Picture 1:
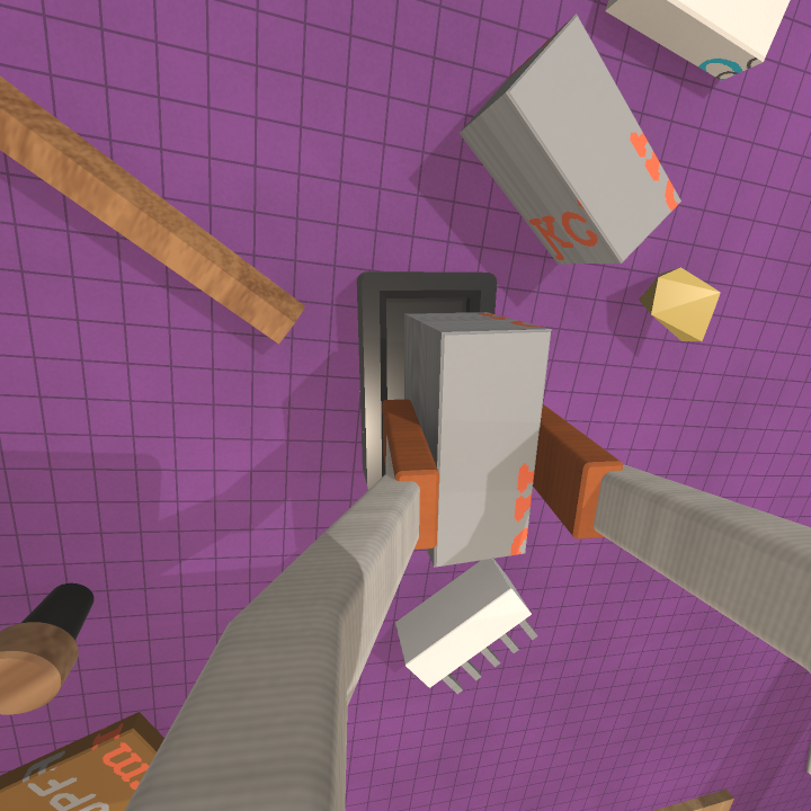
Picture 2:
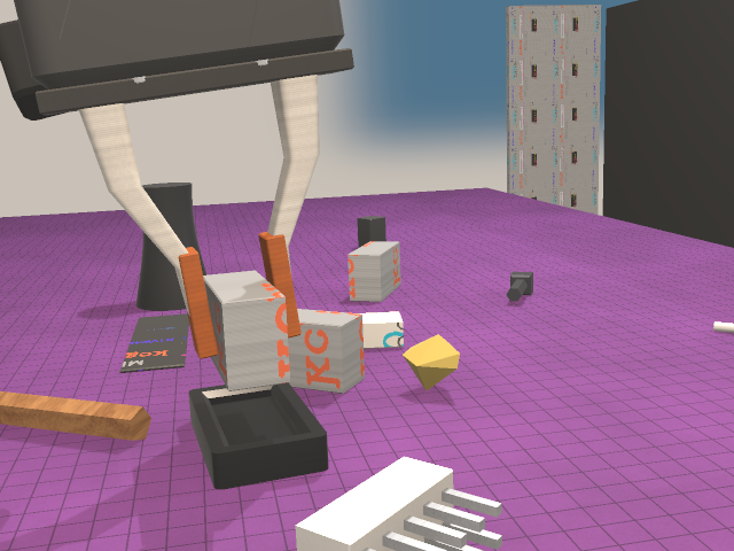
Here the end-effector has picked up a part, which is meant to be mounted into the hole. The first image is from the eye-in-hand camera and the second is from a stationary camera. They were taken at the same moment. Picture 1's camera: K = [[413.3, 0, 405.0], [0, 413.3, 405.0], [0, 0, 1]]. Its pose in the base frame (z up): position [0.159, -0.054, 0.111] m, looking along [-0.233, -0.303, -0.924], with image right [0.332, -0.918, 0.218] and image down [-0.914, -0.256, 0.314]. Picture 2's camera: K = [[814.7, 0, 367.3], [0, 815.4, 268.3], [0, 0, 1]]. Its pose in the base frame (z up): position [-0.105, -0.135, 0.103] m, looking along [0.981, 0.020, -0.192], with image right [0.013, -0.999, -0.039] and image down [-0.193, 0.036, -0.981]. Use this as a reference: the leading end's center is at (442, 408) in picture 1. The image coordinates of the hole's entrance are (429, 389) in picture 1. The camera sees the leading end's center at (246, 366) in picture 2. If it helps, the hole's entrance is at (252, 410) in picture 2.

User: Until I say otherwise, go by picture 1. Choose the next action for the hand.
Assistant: It's lined up and straight, so slide it straight in.
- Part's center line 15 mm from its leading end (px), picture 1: (465, 432)
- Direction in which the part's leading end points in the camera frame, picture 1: [-0.22, -0.31, 0.92]
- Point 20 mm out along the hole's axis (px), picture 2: (248, 349)
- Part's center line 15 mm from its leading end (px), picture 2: (243, 320)
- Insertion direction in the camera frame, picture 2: [0.04, 0.98, 0.19]
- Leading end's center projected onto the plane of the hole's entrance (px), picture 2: (249, 411)
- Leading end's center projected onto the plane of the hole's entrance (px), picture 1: (425, 390)

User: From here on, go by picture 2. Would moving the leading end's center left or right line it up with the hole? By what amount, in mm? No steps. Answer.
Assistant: Right, 0.9 mm
